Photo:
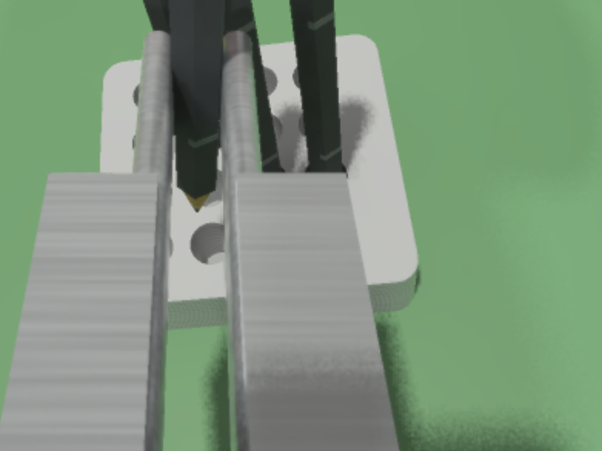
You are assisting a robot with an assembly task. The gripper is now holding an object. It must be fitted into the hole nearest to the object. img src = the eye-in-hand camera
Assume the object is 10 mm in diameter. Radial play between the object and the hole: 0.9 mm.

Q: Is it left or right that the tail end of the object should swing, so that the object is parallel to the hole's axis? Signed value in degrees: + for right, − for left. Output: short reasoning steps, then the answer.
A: Lower end at [197, 210]
50 mm back along its center line: [197, 102]
If it were straight, that would be at [156, 104]
The difference has a component of 38.5 px right
At about 5.2 px/mm, that's 38.5 / 5.2 = 7.4 mm
Its tail end leans asin(7.4 / 50) = 9° that way, so its lower end points left
Final answer: -9
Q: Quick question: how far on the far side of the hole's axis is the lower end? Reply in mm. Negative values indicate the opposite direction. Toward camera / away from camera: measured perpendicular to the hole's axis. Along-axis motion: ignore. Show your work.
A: Lower end at [197, 210], hole at [211, 243]
Gap along the axis ≈ 29.4 mm
Pushed straight in, it lands at [214, 255]
Its miss has a component of 12.7 px toward the camera
Scale that way ≈ 3.57 px/mm
Offset = 12.7 / 3.57 = 3.6 mm
Final answer: -3.6
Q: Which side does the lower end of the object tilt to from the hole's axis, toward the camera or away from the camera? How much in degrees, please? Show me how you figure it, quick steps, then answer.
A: Lower end at [197, 210]
50 mm back along its center line: [197, 102]
If it were straight, that would be at [156, 104]
The difference has a component of 11.4 px toward the camera
At about 4.4 px/mm, that's 11.4 / 4.4 = 2.6 mm
Its tail end leans asin(2.6 / 50) = 3° that way, so its lower end points away from the camera
Final answer: away, 3 deg
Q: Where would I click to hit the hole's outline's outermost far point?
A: [204, 224]
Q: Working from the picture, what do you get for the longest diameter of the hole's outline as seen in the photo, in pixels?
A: 44 px
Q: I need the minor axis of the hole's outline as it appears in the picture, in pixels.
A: 41 px
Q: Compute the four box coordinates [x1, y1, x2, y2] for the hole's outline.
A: [190, 222, 233, 264]
